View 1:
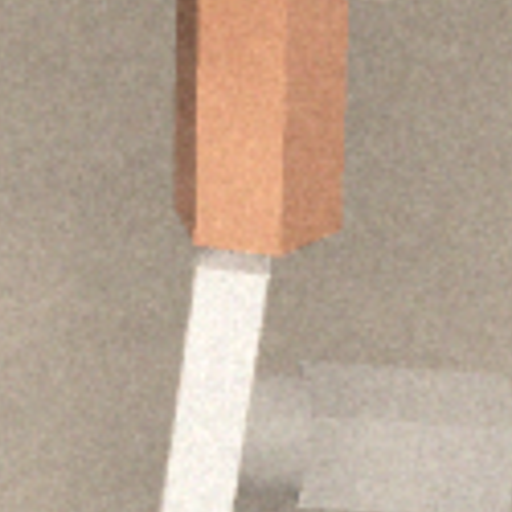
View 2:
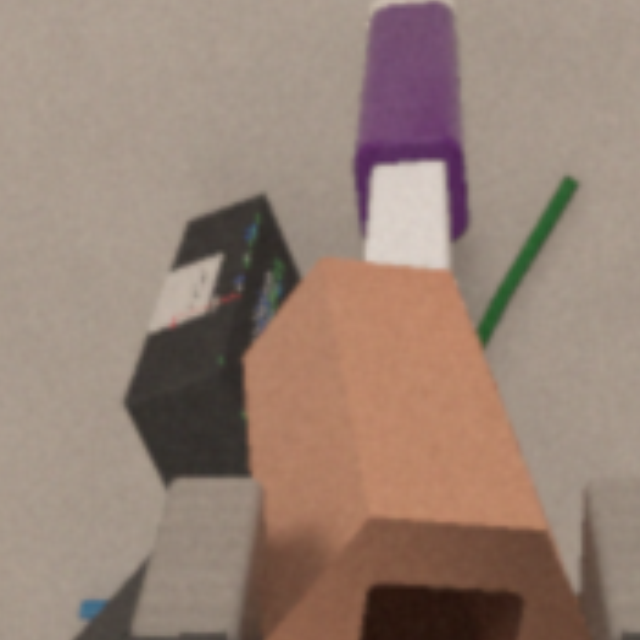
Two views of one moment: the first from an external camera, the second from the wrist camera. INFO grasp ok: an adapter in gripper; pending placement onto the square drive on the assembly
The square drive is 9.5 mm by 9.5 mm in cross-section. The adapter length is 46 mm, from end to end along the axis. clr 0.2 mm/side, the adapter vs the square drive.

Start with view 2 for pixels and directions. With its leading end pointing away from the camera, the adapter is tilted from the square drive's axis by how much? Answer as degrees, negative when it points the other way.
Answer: 0.6
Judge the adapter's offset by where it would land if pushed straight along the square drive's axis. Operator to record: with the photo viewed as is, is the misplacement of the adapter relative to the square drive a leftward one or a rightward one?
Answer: Leftward
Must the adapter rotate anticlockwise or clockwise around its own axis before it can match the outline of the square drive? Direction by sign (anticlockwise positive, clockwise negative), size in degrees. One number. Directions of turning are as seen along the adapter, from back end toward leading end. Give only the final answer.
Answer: 13.7
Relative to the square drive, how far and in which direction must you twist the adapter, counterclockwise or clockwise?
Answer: Twist it 13.7° counterclockwise.
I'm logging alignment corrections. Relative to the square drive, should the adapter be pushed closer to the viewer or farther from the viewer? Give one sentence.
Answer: It should be pushed farther from the viewer.
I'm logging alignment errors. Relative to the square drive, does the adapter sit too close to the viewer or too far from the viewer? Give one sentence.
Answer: It sits too close to the viewer.
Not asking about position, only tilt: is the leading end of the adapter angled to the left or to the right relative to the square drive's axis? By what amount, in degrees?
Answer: left, 6.6 degrees
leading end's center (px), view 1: [256, 221]
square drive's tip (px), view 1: [235, 242]
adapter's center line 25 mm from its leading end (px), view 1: [260, 37]
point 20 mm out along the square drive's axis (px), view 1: [256, 103]
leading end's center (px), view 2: [370, 367]
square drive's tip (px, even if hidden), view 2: [406, 460]
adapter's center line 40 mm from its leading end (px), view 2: [425, 609]
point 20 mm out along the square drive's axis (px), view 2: [404, 566]
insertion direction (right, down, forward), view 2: [0.00, -0.50, 0.87]
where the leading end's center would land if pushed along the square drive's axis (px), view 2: [373, 322]
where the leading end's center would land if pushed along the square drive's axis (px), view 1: [246, 291]
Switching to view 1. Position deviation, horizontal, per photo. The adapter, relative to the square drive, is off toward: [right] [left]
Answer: Right
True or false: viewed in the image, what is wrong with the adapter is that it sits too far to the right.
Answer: True
